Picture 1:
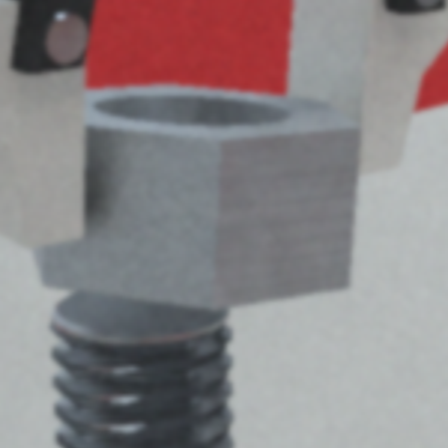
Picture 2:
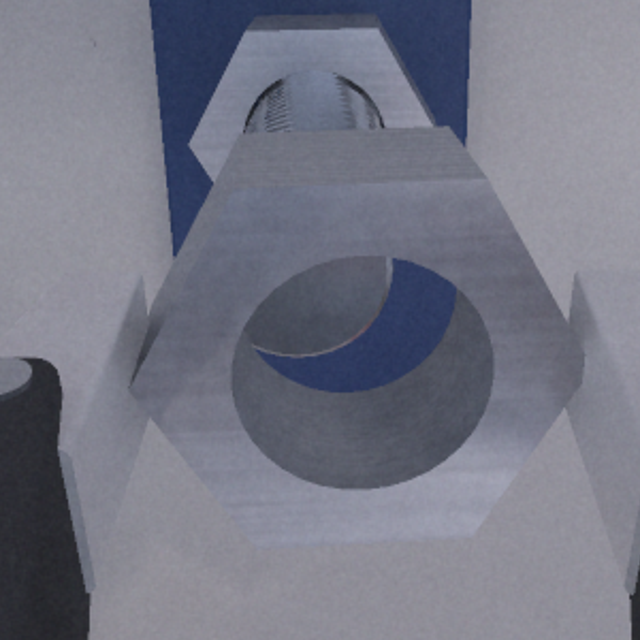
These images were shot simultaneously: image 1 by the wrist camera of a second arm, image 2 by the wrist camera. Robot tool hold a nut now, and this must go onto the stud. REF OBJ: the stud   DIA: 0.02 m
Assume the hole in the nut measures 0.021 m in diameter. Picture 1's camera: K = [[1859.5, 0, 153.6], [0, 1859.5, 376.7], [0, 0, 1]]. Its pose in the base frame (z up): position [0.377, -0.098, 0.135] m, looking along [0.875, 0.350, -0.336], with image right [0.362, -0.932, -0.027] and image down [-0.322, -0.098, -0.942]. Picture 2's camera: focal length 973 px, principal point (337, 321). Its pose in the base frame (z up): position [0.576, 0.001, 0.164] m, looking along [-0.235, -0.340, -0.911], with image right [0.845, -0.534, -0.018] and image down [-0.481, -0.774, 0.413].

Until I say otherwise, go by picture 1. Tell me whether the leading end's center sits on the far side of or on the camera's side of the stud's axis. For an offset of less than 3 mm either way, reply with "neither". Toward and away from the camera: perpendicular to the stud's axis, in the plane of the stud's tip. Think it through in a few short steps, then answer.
Picture 1: leading end at (184, 267), stud at (140, 305)
Picture 2: leading end at (347, 295), stud at (294, 272)
Let g be the gap along the axis, d the offset away from picture 1's camera, and s the offset to the right in picture 1
s ≈ 4.8 mm
In picture 1 it looks 3.9 mm out along the axis: 0.95 g + 0.3 d = 3.9
In picture 2 it looks 1.4 mm out along the axis: 0.37 g - 0.83 d + 0.42 s = 1.4
Solving: g = 3.4 mm, d = 2.3 mm
Answer: neither

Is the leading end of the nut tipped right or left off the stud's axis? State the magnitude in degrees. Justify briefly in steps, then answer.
Leading end at (184, 267)
10 mm back along its center line: (188, 175)
If it were straight, that would be at (182, 176)
The difference has a component of 6.5 px right
At about 9.45 px/mm, that's 6.5 / 9.45 = 0.7 mm
Its rear end leans asin(0.7 / 10) = 4° that way, so its leading end points left
Answer: left, 4°

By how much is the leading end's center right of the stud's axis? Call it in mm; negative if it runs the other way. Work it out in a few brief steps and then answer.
Leading end at (184, 267), stud at (140, 305)
Gap along the axis ≈ 3.4 mm
Pushed straight on, it lands at (185, 297)
Its miss has a component of 44.8 px right
Scale that way ≈ 9.29 px/mm
Offset = 44.8 / 9.29 = 4.8 mm
Answer: 4.8

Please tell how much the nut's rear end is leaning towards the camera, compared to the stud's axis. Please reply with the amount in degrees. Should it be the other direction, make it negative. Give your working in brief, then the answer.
If it were straight, the nut would be seen about 74° from end-on
It's seen about 77° from end-on
Its rear end leans 77 - 74 = 3° away from the camera, so its leading end points towards the camera
Answer: -3

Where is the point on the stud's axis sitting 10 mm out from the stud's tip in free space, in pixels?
(137, 214)

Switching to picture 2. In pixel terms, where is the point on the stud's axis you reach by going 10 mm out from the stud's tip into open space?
(287, 313)

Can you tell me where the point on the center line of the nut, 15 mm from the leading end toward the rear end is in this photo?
(361, 367)

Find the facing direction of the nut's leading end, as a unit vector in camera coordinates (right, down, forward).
[-0.07, -0.41, 0.91]

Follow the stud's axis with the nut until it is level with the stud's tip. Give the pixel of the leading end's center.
(347, 282)

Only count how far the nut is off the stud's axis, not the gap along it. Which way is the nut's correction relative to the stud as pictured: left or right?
Left

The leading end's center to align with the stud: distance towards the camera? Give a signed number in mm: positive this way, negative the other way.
0.6
